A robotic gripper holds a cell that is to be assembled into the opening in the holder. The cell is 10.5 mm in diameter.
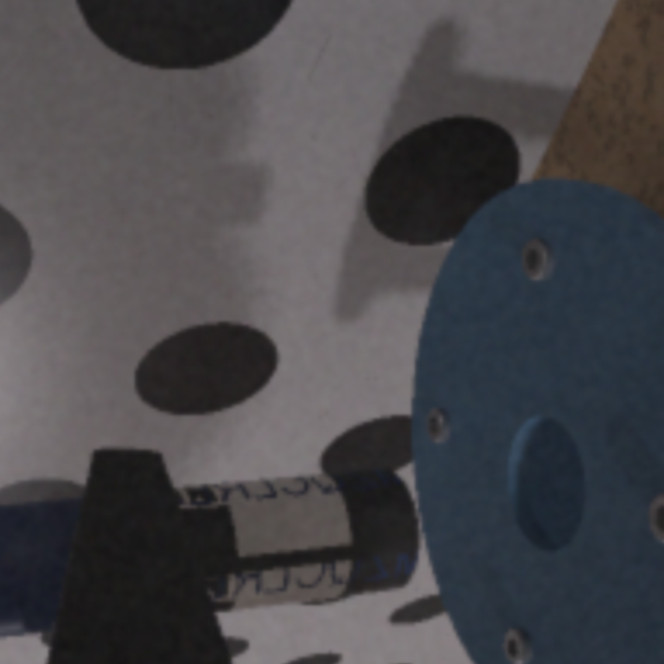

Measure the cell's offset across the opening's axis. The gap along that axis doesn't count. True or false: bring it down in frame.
False
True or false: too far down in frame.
True
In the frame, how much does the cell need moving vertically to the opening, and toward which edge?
2.7 mm, toward the top edge
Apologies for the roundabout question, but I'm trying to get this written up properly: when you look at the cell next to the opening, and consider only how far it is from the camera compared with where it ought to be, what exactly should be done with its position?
Move it farther from the camera
